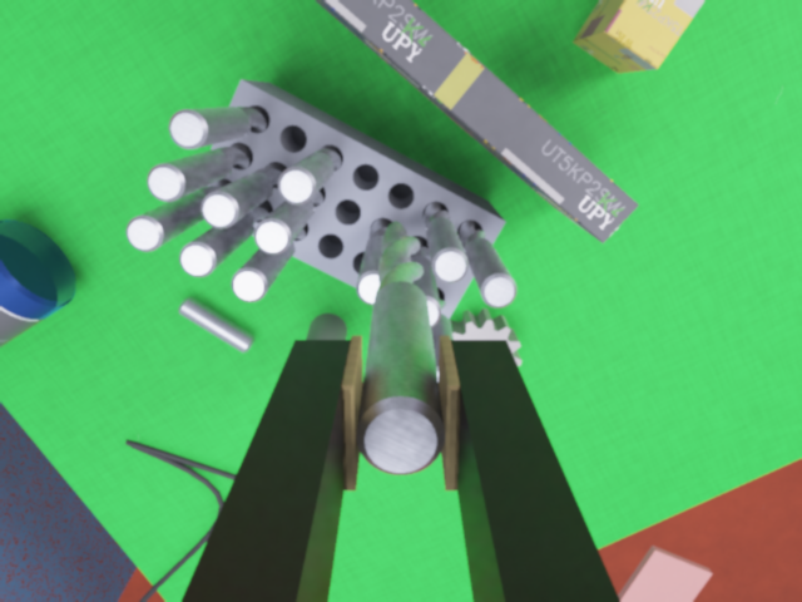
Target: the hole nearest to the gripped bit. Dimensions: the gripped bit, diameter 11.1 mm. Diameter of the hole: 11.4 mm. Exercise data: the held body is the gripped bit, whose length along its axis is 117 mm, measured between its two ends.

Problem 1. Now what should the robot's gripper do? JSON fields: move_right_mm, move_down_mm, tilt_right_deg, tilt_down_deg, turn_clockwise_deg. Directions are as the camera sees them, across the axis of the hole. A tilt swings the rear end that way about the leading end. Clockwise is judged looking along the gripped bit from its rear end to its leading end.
{"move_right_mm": -0.1, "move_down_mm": 0.1, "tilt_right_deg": 0, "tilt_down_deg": 0, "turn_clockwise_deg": 0}
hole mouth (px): (401, 196)
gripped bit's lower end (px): (400, 238)
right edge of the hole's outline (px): (414, 196)
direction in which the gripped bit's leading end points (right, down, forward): [0.00, -0.29, 0.96]

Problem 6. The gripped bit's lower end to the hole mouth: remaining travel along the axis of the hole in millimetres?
Unclear when looking along the axis: probably 72 to 100 mm. A side view would settle it.
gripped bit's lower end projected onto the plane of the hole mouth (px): (401, 195)
